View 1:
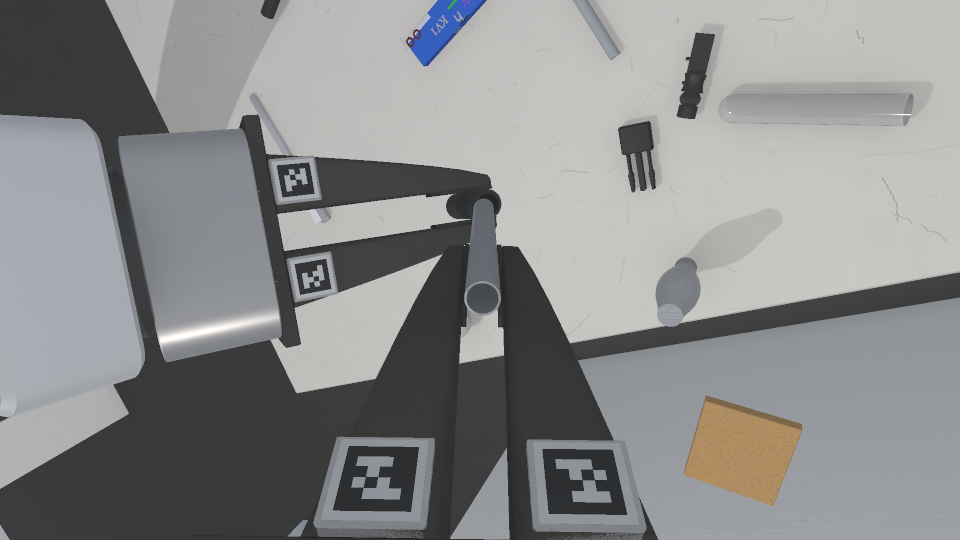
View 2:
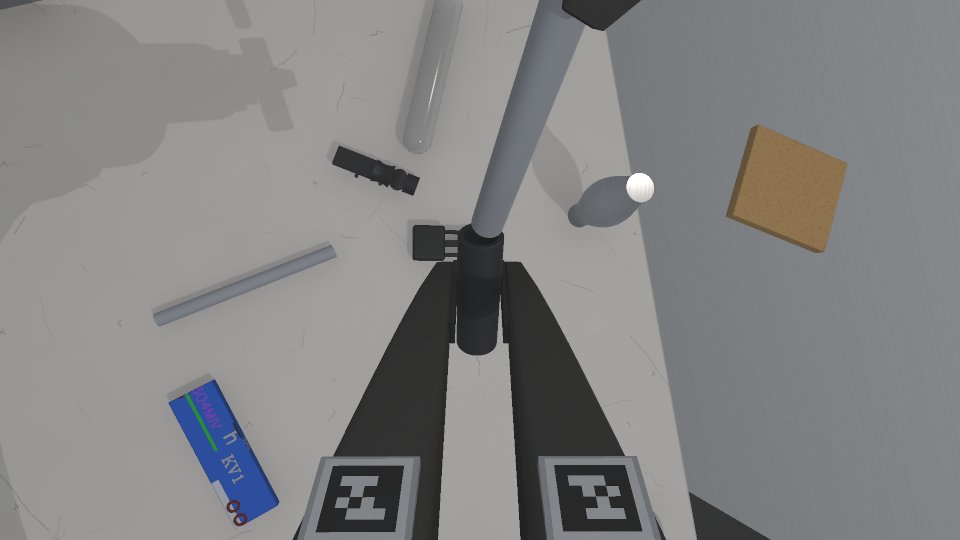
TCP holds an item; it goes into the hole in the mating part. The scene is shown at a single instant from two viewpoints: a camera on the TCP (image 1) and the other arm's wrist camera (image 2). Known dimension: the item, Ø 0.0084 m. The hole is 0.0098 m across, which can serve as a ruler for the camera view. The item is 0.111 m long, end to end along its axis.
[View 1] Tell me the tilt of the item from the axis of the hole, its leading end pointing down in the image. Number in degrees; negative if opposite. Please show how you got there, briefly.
Leading end at [483, 208]
50 mm back along its center line: [483, 236]
If it were straight, that would be at [538, 205]
The difference has a component of 27.1 px down in the image
At about 3.0 px/mm, that's 27.1 / 3.0 = 9.0 mm
Its tail end leans asin(9.0 / 50) = 10° that way, so its leading end points up in the image
Final answer: -10
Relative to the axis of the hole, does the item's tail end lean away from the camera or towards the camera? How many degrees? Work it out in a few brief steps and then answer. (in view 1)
Leading end at [483, 208]
50 mm back along its center line: [483, 236]
If it were straight, that would be at [538, 205]
The difference has a component of 51.1 px towards the camera
At about 2.74 px/mm, that's 51.1 / 2.74 = 18.6 mm
Its tail end leans asin(18.6 / 50) = 22° that way, so its leading end points away from the camera
Final answer: towards, 22°
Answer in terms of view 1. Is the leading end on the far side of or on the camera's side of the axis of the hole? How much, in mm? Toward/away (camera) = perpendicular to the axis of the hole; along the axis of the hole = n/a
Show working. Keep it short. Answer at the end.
View 1: leading end at [483, 208], hole at [488, 203]
View 2: leading end at [487, 223], hole at [480, 234]
Let g be the gap along the axis, d the offset away from view 1's camera, and s the offset downward in view 1
s ≈ 1.8 mm
In view 1 it looks -2.1 mm out along the axis: 0.37 g + 0.93 d - 0.01 s = -2.1
In view 2 it looks 2.8 mm out along the axis: 0.83 g + 0.56 d - 0.02 s = 2.8
Solving: g = 6.7 mm, d = -4.9 mm
Final answer: camera's side, 4.9 mm
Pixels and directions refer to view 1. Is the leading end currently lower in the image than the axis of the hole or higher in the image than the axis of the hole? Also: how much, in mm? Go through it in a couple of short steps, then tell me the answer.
Leading end at [483, 208], hole at [488, 203]
Gap along the axis ≈ 6.8 mm
Pushed straight in, it lands at [477, 208]
Its miss has a component of 4.1 px down in the image
Scale that way ≈ 2.34 px/mm
Offset = 4.1 / 2.34 = 1.8 mm
Final answer: lower, 1.8 mm
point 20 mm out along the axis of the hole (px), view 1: [506, 202]
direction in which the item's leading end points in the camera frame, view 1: [0.01, -0.29, 0.96]
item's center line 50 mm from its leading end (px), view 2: [541, 71]
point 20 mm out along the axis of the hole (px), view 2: [483, 167]
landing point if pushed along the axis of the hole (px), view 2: [486, 245]
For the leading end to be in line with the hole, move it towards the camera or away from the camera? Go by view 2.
away
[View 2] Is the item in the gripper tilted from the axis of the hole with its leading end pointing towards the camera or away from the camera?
away
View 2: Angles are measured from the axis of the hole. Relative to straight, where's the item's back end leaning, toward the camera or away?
It's leaning toward the camera.
